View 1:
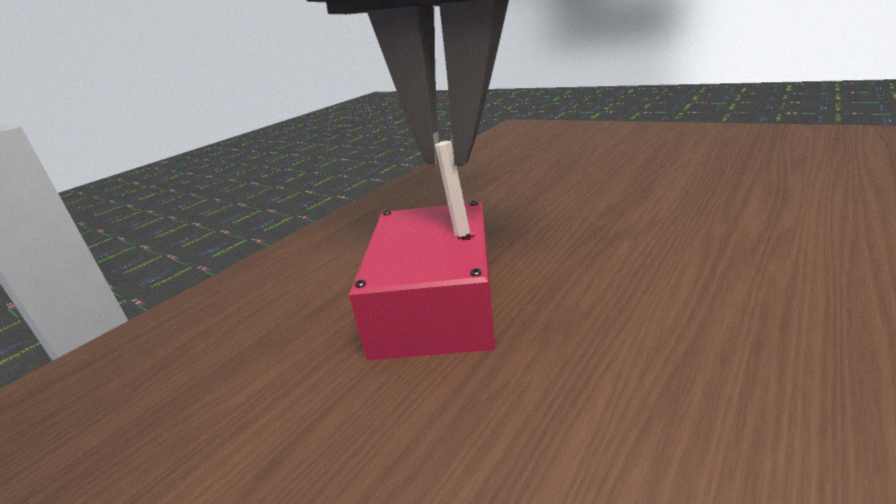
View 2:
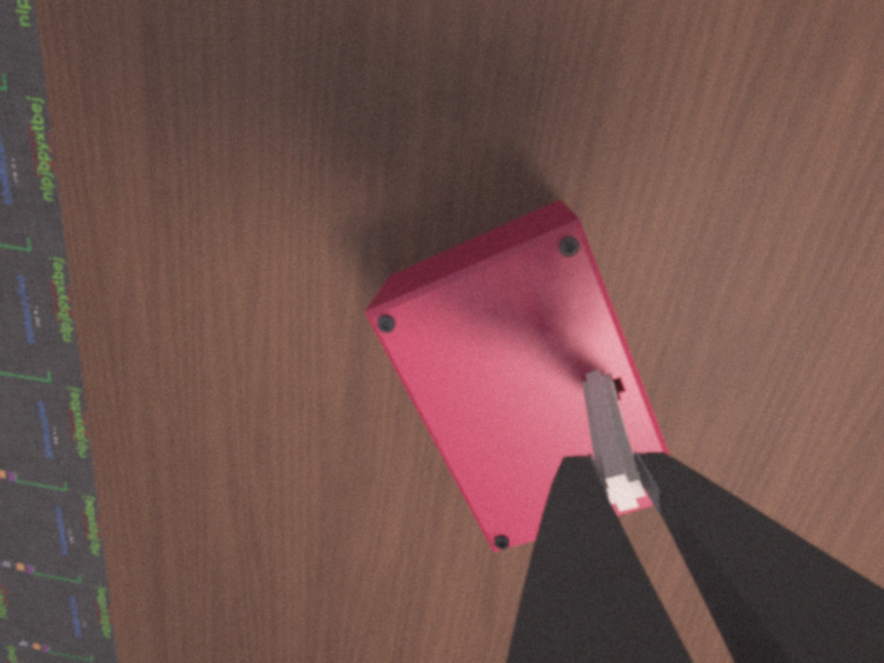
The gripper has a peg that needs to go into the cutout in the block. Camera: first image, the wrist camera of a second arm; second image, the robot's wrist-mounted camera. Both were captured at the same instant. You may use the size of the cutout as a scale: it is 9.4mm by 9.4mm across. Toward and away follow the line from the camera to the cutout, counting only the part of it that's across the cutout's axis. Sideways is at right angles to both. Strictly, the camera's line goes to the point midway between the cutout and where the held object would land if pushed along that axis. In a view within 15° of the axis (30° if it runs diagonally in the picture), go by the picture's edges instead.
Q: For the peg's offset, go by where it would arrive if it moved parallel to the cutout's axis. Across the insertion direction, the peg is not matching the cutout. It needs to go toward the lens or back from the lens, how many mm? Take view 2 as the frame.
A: Back from the lens, 3 mm.
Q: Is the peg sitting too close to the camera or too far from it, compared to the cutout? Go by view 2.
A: Too close
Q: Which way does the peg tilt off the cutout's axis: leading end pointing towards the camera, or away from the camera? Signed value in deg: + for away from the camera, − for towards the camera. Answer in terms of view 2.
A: 3
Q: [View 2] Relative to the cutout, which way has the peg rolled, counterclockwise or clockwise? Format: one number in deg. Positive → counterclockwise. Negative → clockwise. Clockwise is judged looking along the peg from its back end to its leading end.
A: 0
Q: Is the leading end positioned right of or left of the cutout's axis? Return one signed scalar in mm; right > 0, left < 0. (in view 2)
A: -2
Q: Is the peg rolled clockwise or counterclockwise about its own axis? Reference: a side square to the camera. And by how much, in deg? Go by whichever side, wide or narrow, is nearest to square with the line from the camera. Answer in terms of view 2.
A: counterclockwise, 9°
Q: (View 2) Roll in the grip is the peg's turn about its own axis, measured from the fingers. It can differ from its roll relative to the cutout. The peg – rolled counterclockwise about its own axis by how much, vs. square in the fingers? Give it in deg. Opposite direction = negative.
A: 21
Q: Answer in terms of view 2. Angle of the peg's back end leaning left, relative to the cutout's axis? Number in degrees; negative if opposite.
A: 4
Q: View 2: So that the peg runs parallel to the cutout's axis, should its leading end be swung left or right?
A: left
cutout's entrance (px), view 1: [466, 236]
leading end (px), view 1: [462, 233]
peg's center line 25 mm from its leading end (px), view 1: [453, 192]
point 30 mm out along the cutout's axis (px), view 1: [459, 186]
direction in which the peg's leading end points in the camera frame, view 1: [0.21, 0.89, 0.41]
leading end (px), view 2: [597, 383]
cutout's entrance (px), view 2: [607, 389]
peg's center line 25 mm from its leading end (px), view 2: [607, 426]
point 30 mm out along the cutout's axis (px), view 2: [632, 444]
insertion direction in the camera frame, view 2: [0.09, -0.35, 0.93]
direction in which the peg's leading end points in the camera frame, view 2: [0.18, -0.34, 0.92]
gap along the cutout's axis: 1 mm
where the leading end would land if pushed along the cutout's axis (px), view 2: [597, 382]
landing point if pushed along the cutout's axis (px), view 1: [462, 234]
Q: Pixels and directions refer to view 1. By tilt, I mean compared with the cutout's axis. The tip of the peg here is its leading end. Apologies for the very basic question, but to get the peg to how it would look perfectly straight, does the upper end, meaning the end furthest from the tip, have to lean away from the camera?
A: No
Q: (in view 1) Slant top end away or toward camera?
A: toward
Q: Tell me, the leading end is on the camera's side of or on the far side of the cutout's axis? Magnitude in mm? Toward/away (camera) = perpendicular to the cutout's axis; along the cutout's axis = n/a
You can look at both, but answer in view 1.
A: far side, 3 mm
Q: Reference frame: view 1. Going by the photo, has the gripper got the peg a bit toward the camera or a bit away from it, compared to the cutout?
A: A bit away from the camera, 3 mm.
